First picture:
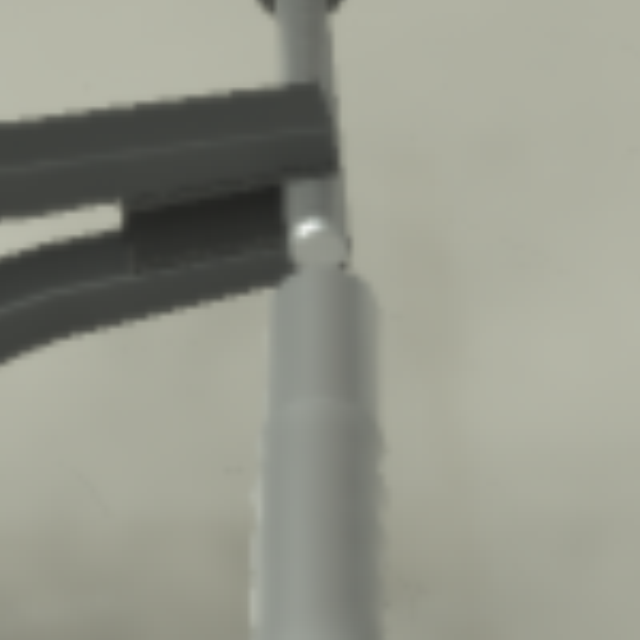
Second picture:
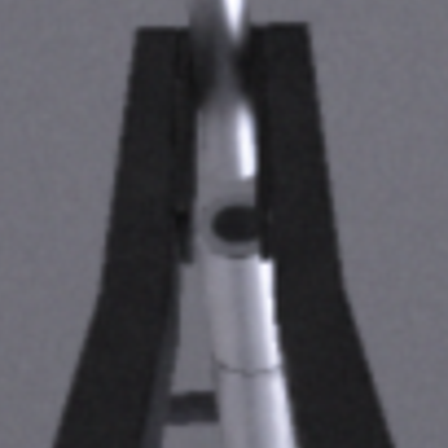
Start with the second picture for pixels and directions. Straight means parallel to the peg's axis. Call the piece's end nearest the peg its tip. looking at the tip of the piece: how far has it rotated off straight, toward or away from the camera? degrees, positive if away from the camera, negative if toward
+3°
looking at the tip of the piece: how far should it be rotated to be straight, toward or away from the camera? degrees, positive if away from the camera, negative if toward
-3°
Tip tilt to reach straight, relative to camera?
3° toward the camera.
